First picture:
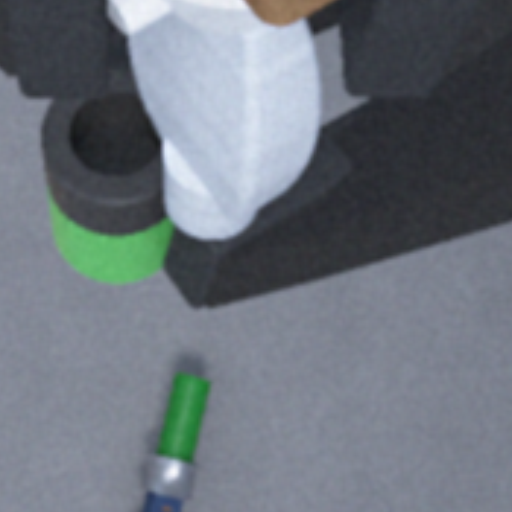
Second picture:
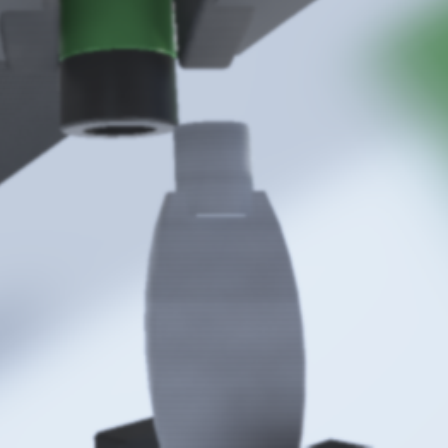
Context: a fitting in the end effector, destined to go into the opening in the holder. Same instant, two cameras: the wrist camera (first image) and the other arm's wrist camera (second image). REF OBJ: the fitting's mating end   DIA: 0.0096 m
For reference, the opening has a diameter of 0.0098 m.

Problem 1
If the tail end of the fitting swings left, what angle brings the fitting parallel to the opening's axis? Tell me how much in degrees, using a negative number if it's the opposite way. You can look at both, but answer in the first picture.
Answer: -1
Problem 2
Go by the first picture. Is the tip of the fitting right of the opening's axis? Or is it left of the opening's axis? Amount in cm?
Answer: Right, 1.00 cm
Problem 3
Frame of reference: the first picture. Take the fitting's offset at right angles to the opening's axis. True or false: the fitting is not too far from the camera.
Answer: True
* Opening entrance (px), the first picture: (115, 133)
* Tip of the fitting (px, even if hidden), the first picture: (211, 196)
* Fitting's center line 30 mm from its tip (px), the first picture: (222, 53)
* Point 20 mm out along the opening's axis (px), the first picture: (113, 39)
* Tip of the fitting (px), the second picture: (210, 126)
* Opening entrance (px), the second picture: (119, 130)
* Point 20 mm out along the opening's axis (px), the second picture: (125, 289)
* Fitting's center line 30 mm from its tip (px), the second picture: (224, 379)
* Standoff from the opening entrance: 0.02 cm
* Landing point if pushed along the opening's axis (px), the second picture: (210, 124)
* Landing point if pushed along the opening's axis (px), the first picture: (211, 197)
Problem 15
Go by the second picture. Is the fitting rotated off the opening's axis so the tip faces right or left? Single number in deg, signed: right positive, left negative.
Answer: 1
